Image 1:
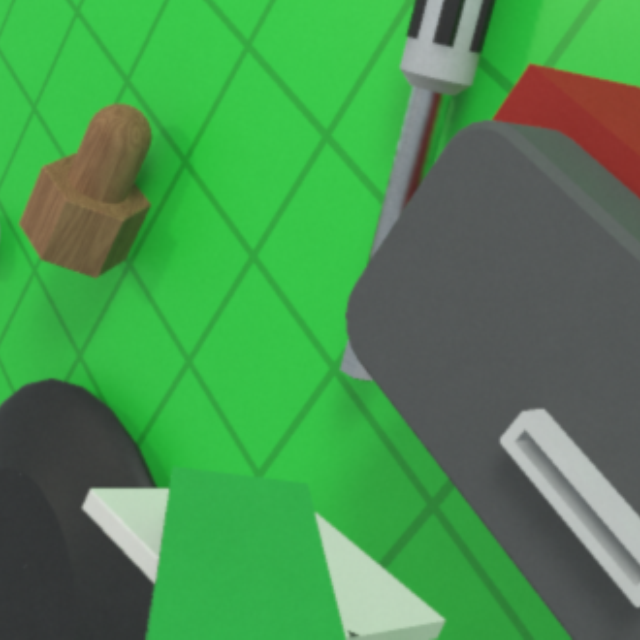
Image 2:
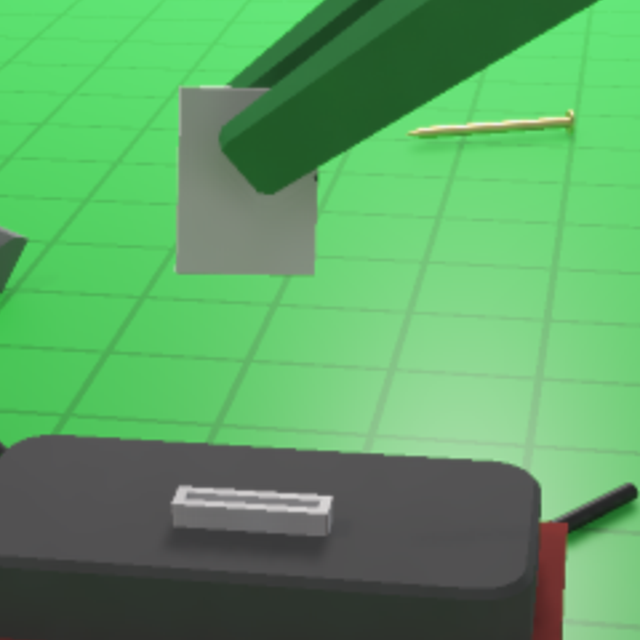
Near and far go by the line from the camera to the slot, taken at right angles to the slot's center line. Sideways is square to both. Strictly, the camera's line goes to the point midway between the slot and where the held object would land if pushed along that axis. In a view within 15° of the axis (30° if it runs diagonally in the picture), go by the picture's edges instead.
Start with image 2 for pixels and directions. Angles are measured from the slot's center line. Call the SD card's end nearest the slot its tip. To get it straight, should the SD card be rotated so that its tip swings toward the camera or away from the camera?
Away from the camera
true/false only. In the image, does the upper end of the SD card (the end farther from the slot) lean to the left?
false
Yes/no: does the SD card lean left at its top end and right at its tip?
no
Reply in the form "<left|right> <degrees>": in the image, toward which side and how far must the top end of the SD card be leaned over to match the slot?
left 3
